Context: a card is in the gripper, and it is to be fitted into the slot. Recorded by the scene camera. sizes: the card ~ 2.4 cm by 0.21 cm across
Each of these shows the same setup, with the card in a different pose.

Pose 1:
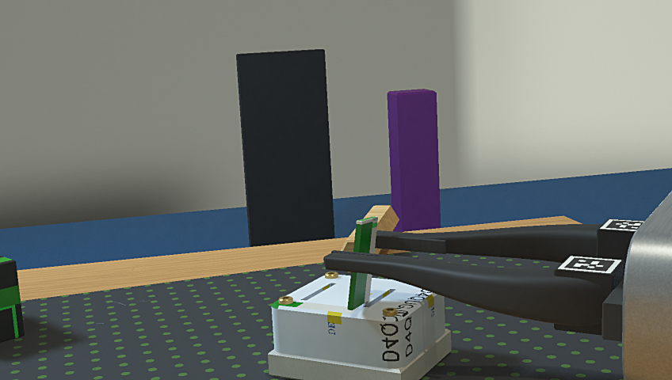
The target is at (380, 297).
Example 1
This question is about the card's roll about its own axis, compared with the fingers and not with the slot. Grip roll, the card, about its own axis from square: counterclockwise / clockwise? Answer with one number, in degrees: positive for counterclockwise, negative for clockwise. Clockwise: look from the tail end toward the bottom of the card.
12
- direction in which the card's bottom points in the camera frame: [-0.10, 0.99, 0.07]
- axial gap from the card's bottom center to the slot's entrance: 2.0 mm

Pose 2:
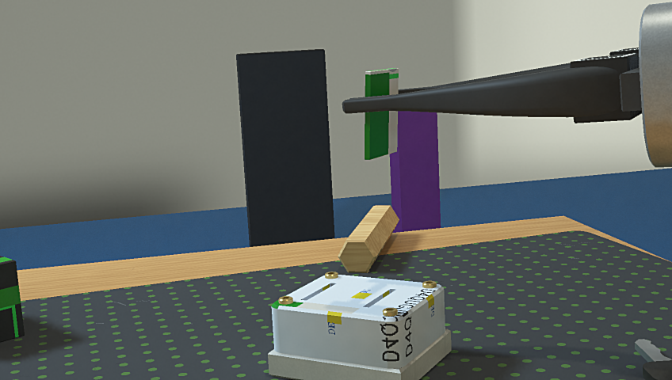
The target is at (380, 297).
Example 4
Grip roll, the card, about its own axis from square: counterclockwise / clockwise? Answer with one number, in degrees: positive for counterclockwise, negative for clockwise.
0
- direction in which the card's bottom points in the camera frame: [0.00, 0.98, 0.19]
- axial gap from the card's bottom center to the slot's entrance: 54.3 mm

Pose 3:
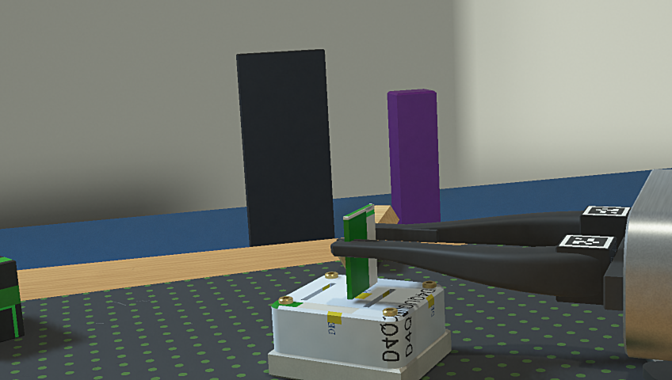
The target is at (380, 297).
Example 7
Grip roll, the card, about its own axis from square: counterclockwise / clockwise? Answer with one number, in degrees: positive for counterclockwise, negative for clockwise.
-3
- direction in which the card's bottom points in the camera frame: [0.05, 0.98, 0.18]
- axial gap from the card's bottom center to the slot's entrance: 1.5 mm
